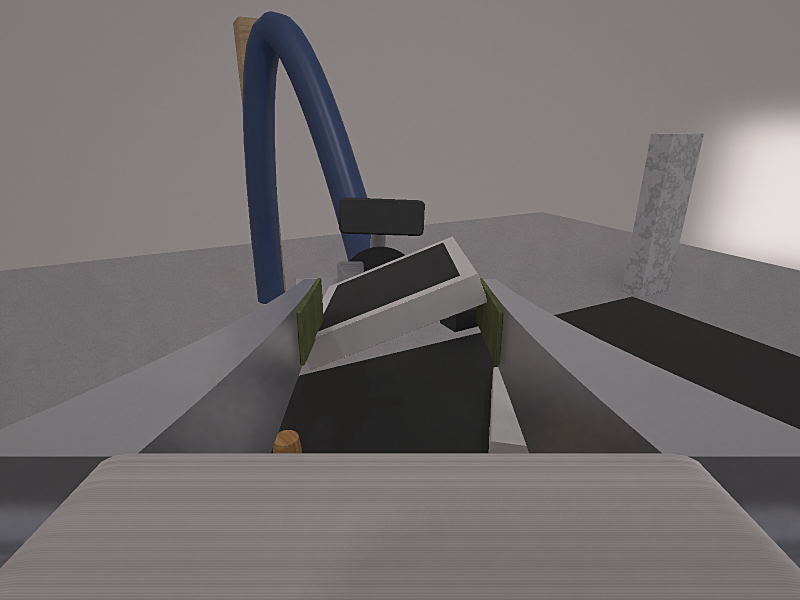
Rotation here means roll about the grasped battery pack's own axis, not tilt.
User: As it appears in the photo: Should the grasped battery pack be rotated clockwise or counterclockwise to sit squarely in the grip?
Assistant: clockwise
